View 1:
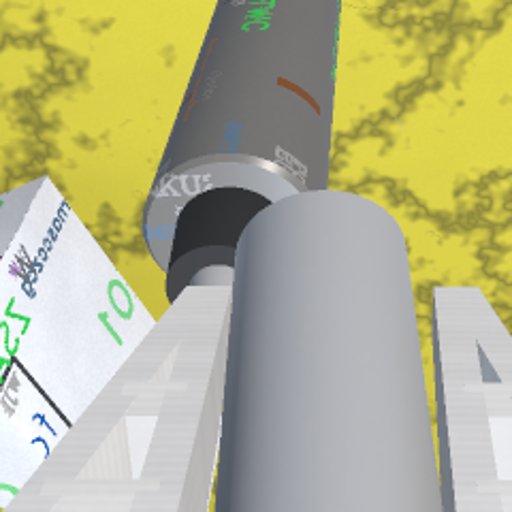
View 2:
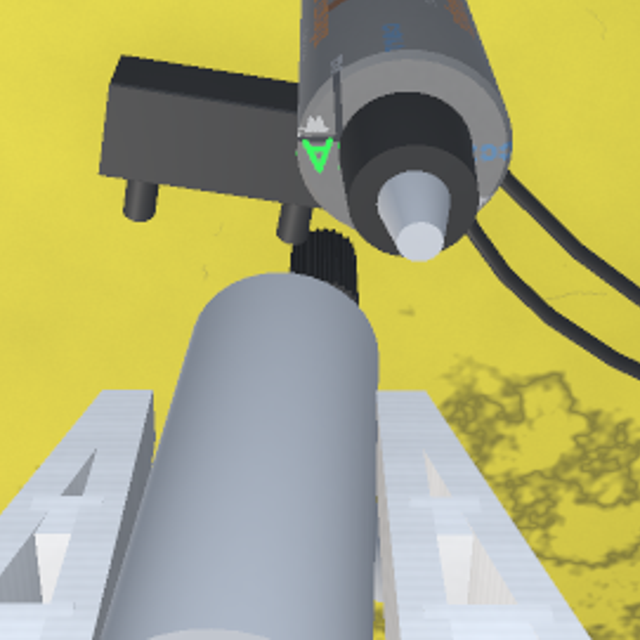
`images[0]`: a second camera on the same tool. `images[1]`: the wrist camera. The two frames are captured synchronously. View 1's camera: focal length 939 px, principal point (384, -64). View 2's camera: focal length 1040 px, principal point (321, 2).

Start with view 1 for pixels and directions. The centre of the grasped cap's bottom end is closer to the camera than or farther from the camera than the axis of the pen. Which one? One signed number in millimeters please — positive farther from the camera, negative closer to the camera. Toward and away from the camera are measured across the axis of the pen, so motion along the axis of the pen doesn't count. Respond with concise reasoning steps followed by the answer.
View 1: leading end at (321, 254), pen at (211, 332)
View 2: leading end at (284, 352), pen at (420, 242)
Let g be the gap along the axis, d the offset away from view 1's camera, and s the offset to the right in view 1
s ≈ 8.4 mm
In view 1 it looks -7.3 mm out along the axis: 0.71 g + 0.7 d - 0.04 s = -7.3
In view 2 it looks 6.5 mm out along the axis: 0.58 g - 0.77 d - 0.27 s = 6.5
Solving: g = 0.8 mm, d = -10.8 mm
So: -10.8
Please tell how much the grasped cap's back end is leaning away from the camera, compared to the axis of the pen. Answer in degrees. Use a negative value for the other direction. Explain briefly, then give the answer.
If it were straight, the grasped cap would be seen about 41° from end-on
It's seen about 45° from end-on
Its back end leans 45 - 41 = 4° farther from the camera, so its leading end points closer to the camera
So: +4
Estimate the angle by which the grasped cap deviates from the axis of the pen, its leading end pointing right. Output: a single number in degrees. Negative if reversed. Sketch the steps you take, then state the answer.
Leading end at (321, 254)
20 mm back along its center line: (327, 482)
If it were straight, that would be at (304, 468)
The difference has a component of 25.9 px right
At about 15.47 px/mm, that's 25.9 / 15.47 = 1.7 mm
Its back end leans asin(1.7 / 20) = 5° that way, so its leading end points left
So: -5
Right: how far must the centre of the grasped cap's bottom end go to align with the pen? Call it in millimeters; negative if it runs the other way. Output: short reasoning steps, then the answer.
Leading end at (321, 254), pen at (211, 332)
Gap along the axis ≈ 0.8 mm
Pushed straight on, it lands at (321, 247)
Its miss has a component of 96.9 px right
Scale that way ≈ 11.59 px/mm
Offset = 96.9 / 11.59 = 8.4 mm
So: -8.4
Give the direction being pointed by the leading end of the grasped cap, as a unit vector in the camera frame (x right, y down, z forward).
[-0.08, -0.44, 0.90]
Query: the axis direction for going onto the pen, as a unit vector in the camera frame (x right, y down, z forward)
[-0.01, -0.37, 0.93]
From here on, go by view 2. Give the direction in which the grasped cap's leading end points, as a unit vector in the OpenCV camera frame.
[0.07, -0.31, 0.95]
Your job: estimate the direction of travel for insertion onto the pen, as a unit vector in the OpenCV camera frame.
[-0.01, -0.37, 0.93]
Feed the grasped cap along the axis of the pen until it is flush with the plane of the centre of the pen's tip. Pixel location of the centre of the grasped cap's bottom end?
(285, 344)
